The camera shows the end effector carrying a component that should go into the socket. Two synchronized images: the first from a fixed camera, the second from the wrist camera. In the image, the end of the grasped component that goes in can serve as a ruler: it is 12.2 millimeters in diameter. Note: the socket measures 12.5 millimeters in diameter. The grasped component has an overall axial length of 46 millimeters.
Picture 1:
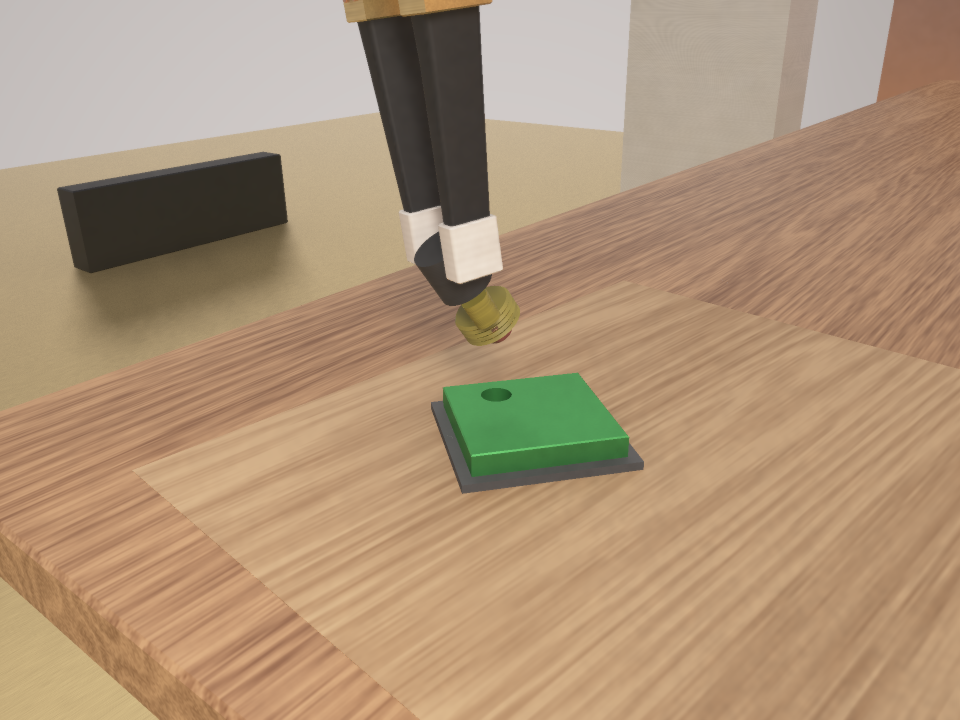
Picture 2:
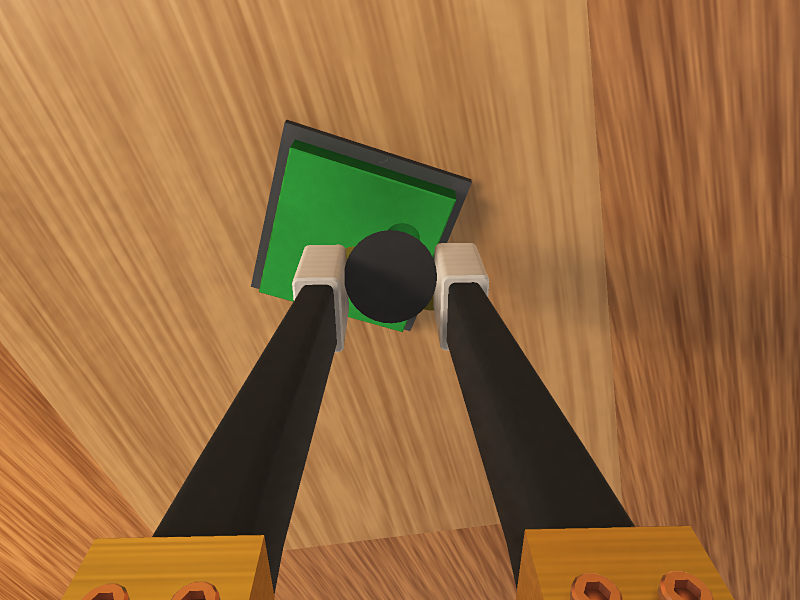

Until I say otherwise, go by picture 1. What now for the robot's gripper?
Swing the component's tail end 28° right and 17° to the far side, pivoting on its tip. Shift the component 1.6 mm left and 1.4 mm to the far side. Then push it straight in.
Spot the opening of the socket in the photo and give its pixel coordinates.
(496, 394)
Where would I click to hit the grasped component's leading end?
(500, 333)
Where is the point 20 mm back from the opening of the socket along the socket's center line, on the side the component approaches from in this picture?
(496, 349)
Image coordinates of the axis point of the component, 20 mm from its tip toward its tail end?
(474, 297)
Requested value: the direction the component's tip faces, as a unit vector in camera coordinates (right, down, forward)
[0.49, 0.67, 0.56]
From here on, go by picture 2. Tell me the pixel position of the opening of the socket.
(402, 239)
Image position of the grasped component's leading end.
(393, 280)
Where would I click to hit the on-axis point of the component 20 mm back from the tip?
(392, 279)
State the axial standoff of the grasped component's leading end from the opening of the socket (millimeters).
27.1
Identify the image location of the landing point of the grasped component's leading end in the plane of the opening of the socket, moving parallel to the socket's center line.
(396, 240)
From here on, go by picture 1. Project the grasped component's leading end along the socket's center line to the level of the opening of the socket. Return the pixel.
(500, 396)
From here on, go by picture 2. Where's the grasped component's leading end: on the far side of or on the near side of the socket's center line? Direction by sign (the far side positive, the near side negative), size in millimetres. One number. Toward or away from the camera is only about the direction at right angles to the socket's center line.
0.7
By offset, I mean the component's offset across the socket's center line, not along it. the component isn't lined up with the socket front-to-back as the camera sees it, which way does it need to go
forward, toward the camera
